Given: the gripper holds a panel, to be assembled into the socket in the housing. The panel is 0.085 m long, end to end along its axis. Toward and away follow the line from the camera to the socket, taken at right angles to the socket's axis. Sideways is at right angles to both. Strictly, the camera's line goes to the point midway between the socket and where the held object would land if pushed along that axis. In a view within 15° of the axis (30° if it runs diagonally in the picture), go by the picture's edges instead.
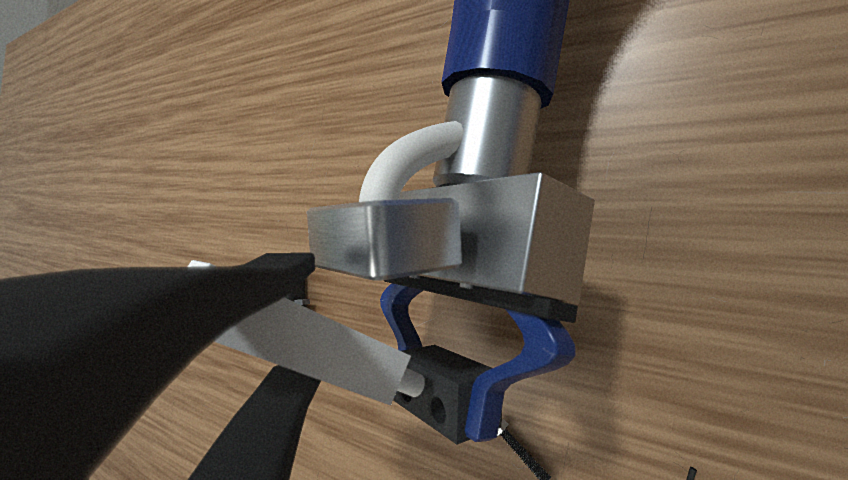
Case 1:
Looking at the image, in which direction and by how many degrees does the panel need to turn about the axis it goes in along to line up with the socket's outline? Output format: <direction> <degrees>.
clockwise 3

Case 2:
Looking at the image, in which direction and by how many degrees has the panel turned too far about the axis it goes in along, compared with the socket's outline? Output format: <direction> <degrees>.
counterclockwise 3

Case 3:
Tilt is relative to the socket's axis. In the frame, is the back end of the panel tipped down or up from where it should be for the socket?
up

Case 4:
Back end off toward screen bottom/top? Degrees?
Toward screen top, 26°

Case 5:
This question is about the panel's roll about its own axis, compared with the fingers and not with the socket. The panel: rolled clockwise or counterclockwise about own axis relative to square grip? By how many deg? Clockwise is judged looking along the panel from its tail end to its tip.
11 degrees counterclockwise

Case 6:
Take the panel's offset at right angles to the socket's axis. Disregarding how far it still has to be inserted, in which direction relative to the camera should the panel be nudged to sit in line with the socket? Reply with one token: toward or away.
toward

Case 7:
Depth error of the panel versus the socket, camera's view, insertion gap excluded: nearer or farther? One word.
farther

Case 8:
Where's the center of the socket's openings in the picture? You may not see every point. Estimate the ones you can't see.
(419, 400)

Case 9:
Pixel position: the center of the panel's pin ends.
(402, 378)

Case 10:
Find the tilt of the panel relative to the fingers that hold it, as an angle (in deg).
66

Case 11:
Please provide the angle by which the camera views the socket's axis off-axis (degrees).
58

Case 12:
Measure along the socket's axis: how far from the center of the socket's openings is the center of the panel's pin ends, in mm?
3.8 mm

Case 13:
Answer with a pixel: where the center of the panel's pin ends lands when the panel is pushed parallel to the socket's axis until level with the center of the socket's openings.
(410, 376)

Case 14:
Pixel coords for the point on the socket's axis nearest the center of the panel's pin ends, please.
(411, 402)
